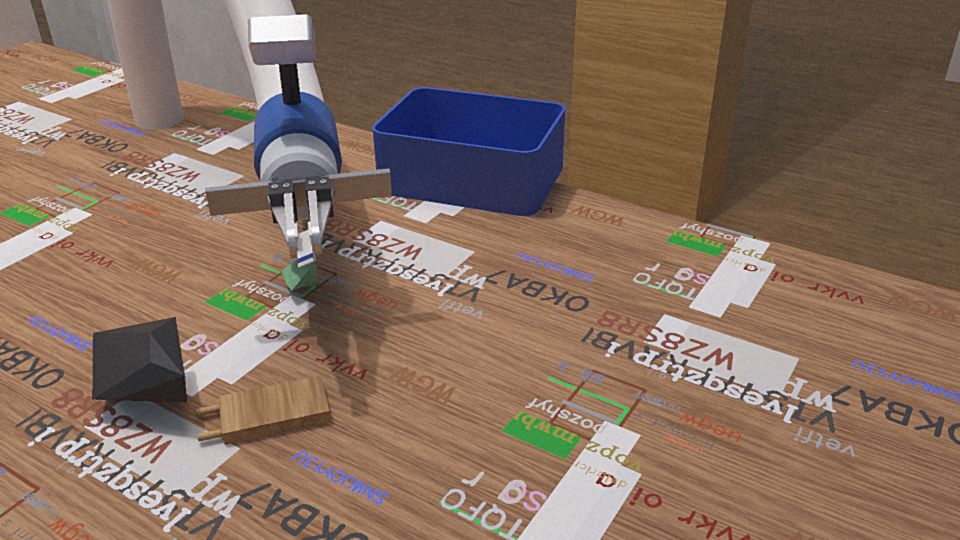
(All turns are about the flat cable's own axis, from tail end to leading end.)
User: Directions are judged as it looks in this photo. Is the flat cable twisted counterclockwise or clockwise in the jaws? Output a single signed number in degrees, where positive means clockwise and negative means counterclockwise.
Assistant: -18
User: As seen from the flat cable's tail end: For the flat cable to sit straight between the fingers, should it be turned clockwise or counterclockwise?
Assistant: Counterclockwise
